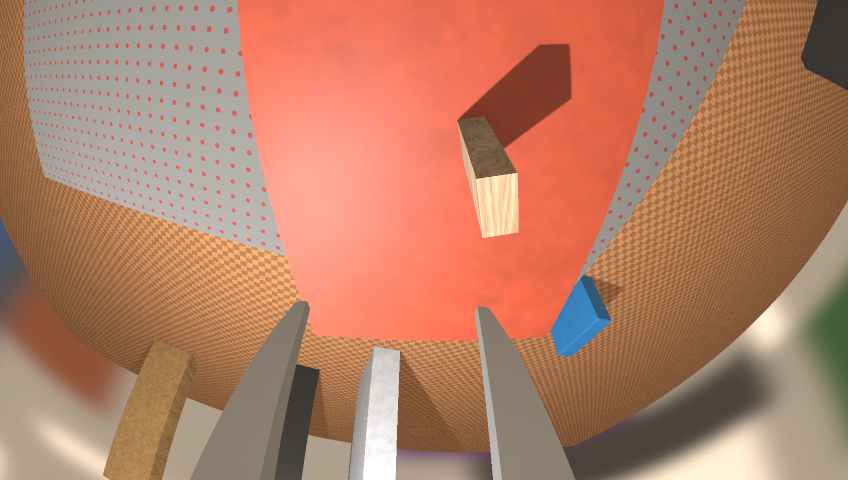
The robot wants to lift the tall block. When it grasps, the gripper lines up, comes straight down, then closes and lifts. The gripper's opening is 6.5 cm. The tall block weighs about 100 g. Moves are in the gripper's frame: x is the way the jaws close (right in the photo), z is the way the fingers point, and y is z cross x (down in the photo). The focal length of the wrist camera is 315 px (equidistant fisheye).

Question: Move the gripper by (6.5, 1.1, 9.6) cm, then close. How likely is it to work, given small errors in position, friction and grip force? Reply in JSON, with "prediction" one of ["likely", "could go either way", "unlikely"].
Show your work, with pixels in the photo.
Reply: Open fingertips: (452, 199) and (547, 204)
Their height above the table: 13.3 cm
Way in: clear.
Between the pads: nothing. They close 0.8 cm short of it.
Answer: {"prediction": "unlikely"}

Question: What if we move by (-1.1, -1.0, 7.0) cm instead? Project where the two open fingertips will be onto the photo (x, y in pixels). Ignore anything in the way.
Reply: (320, 190) and (440, 191)

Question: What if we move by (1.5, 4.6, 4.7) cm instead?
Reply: (369, 293) and (479, 295)

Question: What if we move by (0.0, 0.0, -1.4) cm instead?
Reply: (301, 333) and (481, 339)

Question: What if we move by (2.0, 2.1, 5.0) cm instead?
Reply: (376, 259) and (495, 262)

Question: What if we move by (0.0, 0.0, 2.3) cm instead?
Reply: (321, 264) and (469, 268)

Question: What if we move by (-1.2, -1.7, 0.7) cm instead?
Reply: (274, 260) and (447, 266)

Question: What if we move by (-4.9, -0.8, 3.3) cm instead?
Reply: (231, 233) and (357, 236)
